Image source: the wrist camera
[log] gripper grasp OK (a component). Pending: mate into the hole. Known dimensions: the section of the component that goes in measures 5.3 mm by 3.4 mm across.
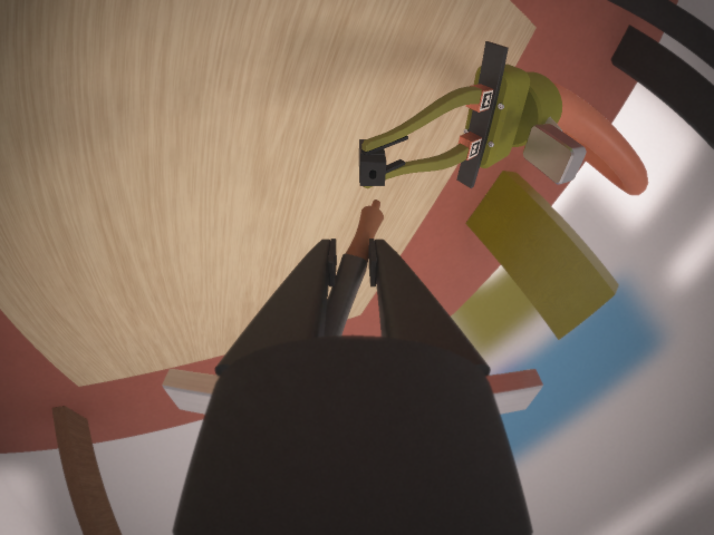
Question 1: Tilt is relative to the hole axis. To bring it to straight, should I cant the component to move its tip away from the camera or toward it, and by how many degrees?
Tip away from the camera, 10°

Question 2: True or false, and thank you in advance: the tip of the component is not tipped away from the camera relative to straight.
True

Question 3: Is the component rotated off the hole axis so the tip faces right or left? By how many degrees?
right, 20°

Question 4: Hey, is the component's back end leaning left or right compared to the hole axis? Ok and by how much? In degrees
left, 20°

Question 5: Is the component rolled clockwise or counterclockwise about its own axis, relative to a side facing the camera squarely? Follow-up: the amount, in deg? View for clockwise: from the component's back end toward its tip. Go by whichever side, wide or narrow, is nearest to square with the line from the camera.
Hard to tell from this view: probably between 6° clockwise and 25° counterclockwise. I'd look again from closer, or from another side.

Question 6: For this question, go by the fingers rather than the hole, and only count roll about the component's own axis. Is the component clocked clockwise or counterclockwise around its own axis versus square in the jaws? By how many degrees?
Unclear from this view: somewhere between 5° clockwise and 27° counterclockwise. A closer look or another angle would help.

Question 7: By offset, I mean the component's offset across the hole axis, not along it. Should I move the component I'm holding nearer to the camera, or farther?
I should move it farther.

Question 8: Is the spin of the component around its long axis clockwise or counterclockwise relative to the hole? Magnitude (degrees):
Hard to tell from this view: probably between 9° clockwise and 22° counterclockwise. I'd look again from closer, or from another side.
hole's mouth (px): (372, 174)
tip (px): (376, 203)
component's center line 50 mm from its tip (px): (337, 309)
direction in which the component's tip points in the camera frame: [0.31, -0.83, 0.46]
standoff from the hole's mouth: 28 mm
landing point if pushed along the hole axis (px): (373, 168)
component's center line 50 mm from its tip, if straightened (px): (385, 302)
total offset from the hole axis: 4 mm
